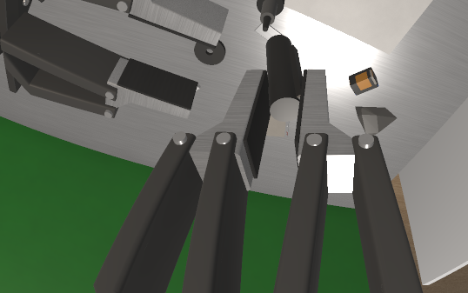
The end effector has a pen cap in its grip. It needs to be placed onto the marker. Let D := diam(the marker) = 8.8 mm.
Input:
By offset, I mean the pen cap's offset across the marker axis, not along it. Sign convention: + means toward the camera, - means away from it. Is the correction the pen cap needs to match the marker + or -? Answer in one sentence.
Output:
The correction is +.
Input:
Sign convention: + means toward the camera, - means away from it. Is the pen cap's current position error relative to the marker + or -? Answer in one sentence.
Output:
The error is -.
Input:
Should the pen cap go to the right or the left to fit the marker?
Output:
It should go to the left.
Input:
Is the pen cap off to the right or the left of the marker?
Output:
It's off to the right.
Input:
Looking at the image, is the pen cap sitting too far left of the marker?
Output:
No
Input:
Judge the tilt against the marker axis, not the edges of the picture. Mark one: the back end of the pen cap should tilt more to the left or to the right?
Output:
left
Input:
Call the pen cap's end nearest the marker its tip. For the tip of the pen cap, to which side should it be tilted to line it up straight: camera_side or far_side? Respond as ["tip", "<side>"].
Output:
["tip", "camera_side"]
